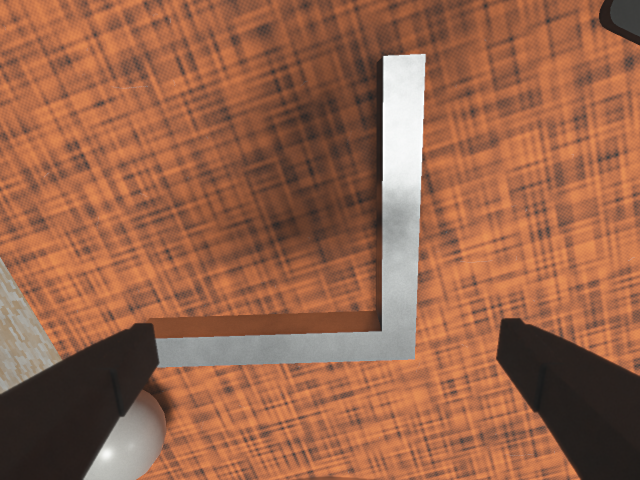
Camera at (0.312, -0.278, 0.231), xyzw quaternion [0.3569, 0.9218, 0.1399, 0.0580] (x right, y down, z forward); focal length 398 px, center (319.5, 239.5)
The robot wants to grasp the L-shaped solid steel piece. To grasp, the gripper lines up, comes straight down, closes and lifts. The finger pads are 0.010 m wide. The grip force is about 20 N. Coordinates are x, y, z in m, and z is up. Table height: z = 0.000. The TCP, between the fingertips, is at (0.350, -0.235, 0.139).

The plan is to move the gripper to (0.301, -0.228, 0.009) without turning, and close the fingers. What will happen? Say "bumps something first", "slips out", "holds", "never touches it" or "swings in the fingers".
swings in the fingers
